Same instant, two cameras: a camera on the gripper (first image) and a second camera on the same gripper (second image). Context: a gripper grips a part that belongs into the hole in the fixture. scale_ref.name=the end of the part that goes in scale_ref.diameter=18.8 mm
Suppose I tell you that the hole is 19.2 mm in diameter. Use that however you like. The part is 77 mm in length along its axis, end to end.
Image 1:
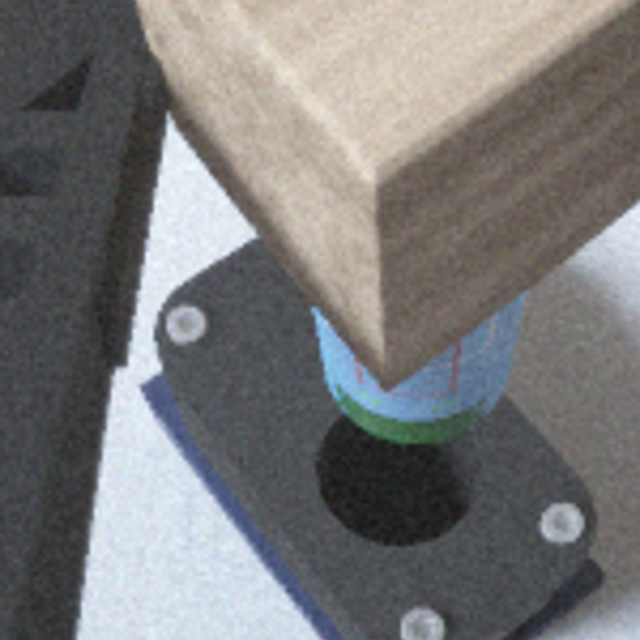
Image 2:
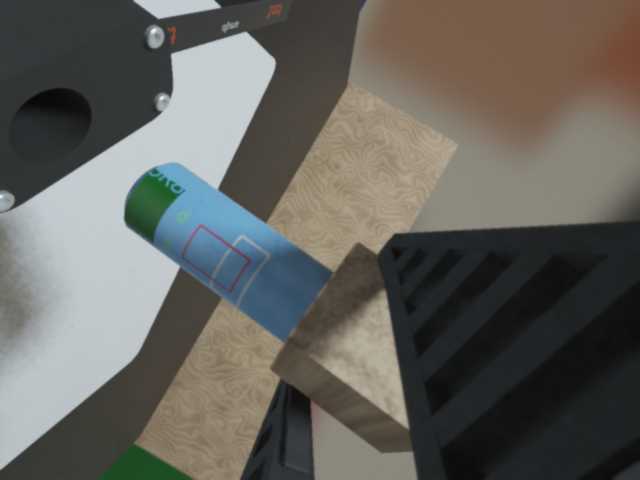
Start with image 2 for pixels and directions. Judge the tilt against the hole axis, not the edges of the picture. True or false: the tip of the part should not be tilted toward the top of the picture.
False

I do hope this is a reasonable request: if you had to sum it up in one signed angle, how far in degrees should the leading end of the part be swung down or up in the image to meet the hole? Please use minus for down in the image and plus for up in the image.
+2.0°

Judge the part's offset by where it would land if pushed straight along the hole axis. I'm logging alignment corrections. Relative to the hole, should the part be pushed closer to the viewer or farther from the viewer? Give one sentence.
It should be pushed closer to the viewer.

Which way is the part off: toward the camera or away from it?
Away from the camera, 5 mm.

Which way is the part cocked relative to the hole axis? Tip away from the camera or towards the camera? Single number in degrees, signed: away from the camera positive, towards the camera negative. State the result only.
1.3

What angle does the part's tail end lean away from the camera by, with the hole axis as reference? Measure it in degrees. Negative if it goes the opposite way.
-1.3
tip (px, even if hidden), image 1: (417, 363)
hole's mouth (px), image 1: (398, 468)
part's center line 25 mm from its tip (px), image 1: (418, 269)
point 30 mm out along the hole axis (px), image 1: (409, 393)
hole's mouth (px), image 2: (53, 127)
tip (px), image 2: (150, 192)
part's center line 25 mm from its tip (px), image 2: (236, 254)
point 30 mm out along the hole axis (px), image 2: (156, 207)
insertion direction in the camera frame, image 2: [-0.79, -0.60, 0.08]
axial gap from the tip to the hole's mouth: 24 mm
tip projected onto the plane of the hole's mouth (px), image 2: (72, 131)
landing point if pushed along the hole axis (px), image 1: (407, 427)

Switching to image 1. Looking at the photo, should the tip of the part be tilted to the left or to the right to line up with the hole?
To the left.

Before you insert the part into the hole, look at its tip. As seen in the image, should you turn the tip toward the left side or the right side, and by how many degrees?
The left side, 2.4 degrees
